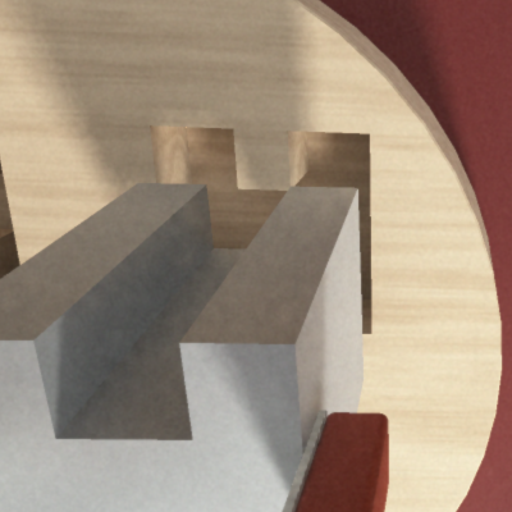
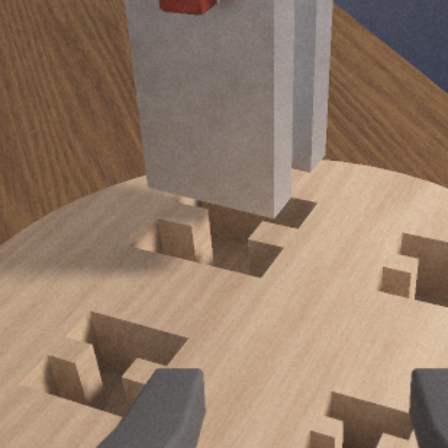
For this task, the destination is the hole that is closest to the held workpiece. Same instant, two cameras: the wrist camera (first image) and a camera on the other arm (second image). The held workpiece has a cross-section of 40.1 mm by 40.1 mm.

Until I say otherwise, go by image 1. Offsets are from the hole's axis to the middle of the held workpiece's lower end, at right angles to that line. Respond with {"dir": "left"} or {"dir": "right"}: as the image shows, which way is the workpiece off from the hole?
{"dir": "right"}
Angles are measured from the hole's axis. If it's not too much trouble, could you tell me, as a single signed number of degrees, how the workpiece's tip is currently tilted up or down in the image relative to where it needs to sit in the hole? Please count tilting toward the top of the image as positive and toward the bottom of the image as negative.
+2°
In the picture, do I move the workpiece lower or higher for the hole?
Move it higher in the picture.
